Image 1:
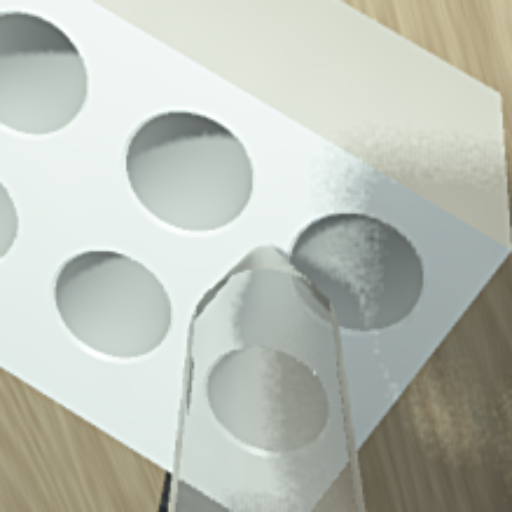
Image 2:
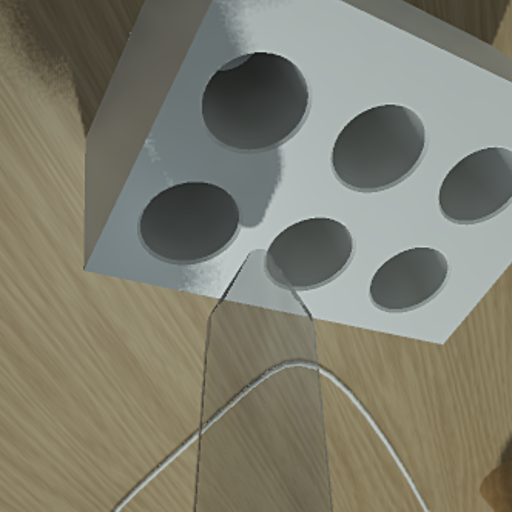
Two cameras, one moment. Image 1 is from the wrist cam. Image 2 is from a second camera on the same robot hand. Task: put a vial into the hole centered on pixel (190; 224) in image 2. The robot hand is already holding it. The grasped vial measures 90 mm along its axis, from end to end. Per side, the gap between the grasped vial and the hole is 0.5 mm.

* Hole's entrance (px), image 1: (354, 275)
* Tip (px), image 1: (263, 260)
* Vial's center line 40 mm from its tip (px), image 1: (265, 459)
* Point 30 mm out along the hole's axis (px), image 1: (327, 415)
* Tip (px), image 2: (259, 257)
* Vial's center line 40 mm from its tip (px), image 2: (262, 435)
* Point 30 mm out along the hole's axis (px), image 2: (214, 330)
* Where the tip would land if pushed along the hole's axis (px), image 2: (252, 235)
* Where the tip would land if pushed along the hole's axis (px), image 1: (272, 233)
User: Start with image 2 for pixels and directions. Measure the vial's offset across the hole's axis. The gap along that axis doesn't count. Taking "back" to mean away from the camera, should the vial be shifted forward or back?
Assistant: forward
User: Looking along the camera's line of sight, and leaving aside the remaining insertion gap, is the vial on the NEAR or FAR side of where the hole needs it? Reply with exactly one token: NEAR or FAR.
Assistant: FAR
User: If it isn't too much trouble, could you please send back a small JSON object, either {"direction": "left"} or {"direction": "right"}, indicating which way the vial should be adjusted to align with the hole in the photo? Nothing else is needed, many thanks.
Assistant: {"direction": "left"}
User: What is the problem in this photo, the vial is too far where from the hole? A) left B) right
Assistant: B
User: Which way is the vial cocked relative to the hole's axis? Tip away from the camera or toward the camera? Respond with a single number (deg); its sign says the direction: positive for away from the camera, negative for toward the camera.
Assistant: -1
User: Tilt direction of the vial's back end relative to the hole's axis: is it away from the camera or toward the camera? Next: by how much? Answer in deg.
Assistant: Away, 1°
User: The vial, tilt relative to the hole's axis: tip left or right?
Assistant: Right
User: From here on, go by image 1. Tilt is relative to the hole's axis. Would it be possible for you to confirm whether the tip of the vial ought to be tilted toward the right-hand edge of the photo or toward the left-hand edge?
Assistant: It ought to be tilted toward the right-hand edge.
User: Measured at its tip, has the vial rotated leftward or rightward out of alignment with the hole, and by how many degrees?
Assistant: Leftward, 12°
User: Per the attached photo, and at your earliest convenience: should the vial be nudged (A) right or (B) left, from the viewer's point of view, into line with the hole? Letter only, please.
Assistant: A
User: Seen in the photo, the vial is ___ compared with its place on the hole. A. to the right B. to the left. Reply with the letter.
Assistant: B
